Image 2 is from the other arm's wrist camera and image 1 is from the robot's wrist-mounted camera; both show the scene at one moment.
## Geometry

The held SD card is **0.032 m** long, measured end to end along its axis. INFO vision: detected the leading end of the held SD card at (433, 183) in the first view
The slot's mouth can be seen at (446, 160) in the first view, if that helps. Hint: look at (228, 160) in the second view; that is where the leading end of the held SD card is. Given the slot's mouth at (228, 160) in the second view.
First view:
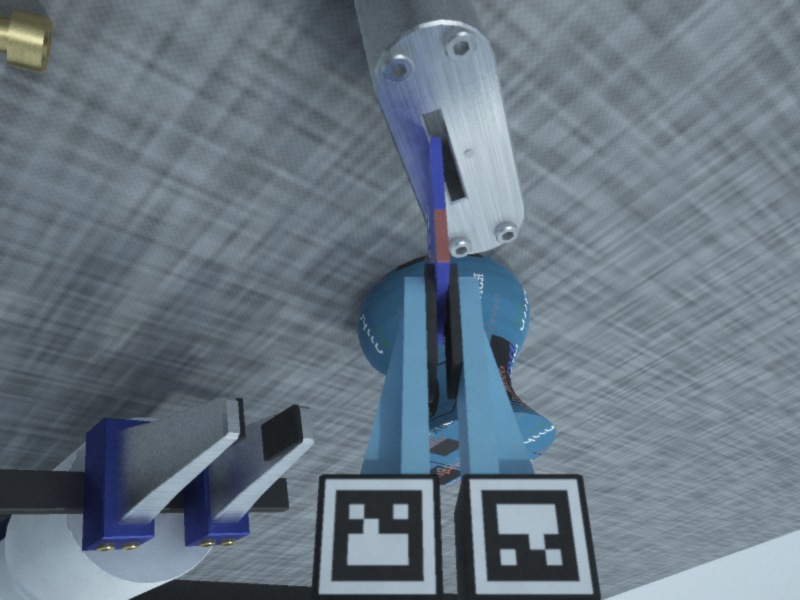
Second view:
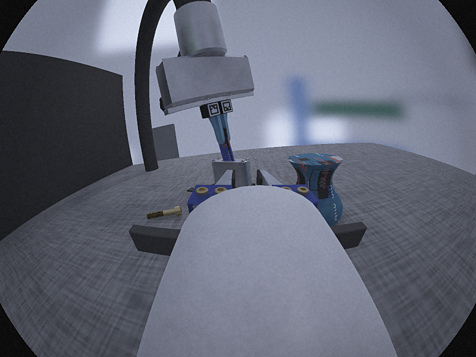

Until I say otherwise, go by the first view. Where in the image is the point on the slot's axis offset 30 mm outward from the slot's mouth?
(480, 276)

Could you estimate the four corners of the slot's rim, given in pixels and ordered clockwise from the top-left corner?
(422, 116), (439, 111), (466, 199), (452, 203)

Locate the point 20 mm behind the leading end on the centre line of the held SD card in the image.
(437, 255)

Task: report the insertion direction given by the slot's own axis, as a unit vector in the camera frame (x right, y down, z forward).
[-0.16, -0.79, 0.58]

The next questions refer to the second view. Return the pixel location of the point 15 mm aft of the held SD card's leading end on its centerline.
(225, 150)

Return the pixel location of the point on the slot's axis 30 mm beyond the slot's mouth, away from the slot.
(225, 139)

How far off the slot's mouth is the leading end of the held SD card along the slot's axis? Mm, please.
0.7 mm

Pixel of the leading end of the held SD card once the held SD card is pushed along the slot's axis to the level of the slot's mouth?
(228, 161)

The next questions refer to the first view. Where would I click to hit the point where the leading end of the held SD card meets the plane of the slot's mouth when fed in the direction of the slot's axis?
(432, 181)

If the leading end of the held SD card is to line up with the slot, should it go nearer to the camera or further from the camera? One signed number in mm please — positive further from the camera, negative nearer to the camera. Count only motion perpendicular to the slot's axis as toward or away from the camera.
-4.4

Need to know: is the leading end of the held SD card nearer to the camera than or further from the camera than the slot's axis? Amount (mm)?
4.4 mm further

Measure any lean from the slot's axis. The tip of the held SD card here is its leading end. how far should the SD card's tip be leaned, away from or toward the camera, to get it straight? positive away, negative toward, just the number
-4.0°

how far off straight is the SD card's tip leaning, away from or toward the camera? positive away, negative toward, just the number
+4.0°

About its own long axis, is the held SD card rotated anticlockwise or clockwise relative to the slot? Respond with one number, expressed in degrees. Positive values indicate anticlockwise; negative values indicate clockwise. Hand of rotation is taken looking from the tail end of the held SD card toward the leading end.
-16.1

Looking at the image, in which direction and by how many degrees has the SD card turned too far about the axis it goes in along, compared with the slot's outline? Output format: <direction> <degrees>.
clockwise 16.1

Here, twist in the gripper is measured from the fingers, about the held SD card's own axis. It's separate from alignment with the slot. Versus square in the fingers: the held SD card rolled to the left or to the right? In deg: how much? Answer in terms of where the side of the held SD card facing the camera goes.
0.4° left

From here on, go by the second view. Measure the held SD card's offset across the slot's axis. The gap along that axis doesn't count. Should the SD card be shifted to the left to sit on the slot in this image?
Yes

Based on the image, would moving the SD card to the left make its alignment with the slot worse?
No
